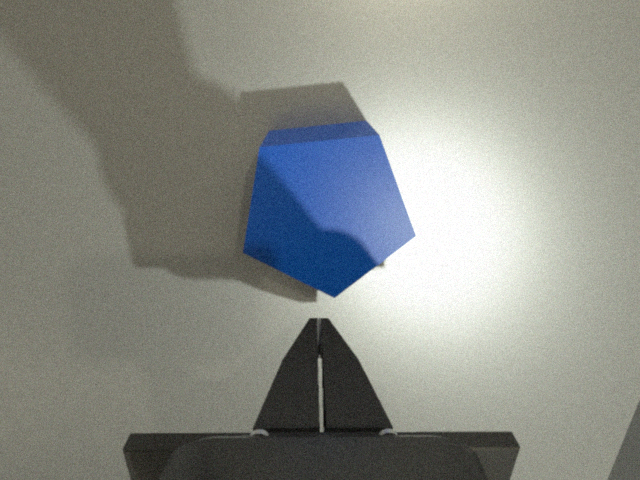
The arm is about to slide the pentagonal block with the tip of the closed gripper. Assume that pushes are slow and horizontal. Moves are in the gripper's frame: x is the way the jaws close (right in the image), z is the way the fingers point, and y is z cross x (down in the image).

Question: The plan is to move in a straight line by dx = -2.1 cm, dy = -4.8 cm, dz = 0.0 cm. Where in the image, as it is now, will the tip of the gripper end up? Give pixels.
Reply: (267, 222)

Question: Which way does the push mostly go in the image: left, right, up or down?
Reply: up

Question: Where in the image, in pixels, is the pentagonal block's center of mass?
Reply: (325, 202)

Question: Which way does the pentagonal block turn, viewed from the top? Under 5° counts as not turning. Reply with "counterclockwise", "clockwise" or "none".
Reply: clockwise

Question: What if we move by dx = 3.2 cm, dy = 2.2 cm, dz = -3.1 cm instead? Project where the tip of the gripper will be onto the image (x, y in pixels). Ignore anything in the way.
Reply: (399, 418)

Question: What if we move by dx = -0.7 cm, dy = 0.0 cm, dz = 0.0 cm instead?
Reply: (303, 324)

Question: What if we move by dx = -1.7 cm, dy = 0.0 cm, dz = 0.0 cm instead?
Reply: (279, 324)

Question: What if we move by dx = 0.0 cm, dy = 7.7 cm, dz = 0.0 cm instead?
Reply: (316, 446)

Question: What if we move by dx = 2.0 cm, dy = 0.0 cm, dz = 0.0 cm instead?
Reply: (364, 324)

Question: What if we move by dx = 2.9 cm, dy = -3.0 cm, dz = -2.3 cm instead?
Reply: (400, 295)
